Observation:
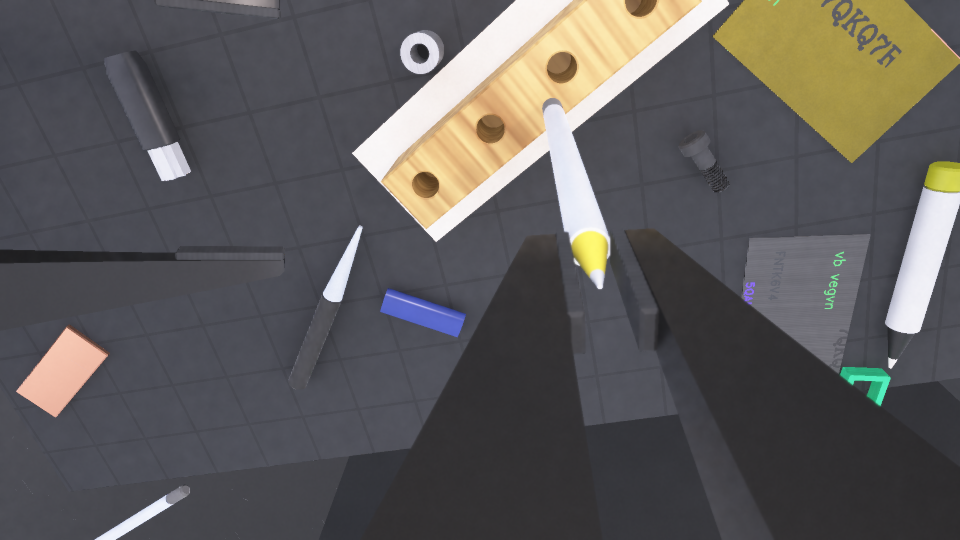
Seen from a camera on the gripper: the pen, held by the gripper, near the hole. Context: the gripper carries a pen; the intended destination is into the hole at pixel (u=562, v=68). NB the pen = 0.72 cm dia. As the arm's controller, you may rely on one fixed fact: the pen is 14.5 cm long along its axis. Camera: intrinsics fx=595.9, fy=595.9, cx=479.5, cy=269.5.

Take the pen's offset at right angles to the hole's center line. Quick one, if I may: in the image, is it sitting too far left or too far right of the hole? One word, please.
left

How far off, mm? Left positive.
3.1 mm

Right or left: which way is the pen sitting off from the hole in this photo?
left

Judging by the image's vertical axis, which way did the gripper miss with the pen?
Down

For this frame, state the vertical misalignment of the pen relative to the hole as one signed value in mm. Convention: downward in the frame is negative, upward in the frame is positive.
-13.4 mm
